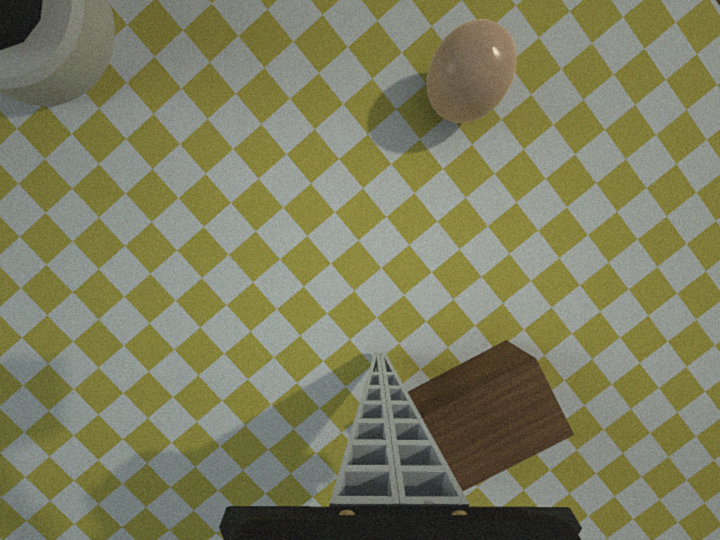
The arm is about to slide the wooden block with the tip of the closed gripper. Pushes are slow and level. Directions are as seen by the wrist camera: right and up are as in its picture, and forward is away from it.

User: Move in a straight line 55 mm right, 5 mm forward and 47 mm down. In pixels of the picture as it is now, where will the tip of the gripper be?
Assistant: (463, 426)

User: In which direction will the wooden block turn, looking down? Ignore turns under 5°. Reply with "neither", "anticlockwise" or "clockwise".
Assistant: anticlockwise
